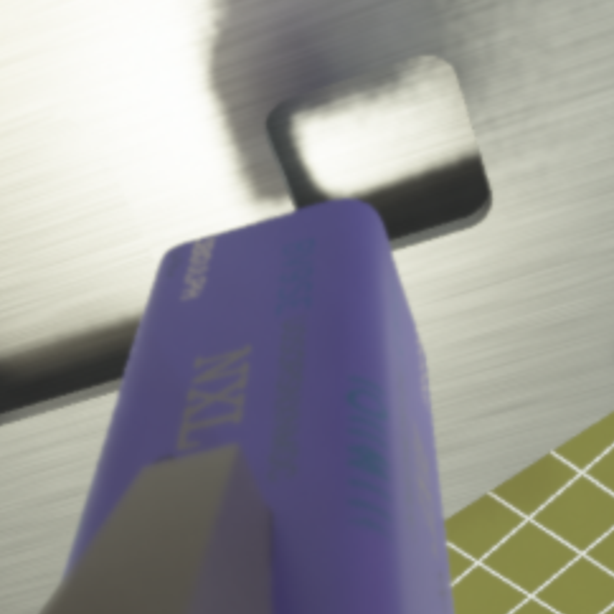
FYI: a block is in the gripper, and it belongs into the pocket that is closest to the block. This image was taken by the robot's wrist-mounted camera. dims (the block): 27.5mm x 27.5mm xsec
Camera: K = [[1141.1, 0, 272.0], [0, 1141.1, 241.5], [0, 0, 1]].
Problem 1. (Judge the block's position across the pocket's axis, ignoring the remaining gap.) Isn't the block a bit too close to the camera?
No
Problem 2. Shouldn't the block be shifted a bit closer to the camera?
Yes
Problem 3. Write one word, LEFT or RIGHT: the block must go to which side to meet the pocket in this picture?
RIGHT
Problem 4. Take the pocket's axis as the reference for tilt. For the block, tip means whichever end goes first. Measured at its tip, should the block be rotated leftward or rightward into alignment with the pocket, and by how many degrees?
Leftward, 2.1°
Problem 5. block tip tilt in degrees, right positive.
2.1
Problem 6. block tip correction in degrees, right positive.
-2.1
